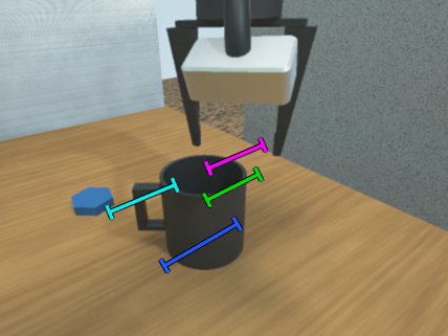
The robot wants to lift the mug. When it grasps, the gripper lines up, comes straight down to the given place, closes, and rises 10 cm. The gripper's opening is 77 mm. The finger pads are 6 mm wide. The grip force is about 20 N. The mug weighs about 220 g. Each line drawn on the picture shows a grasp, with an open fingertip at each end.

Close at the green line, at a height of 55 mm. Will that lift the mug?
Yes.
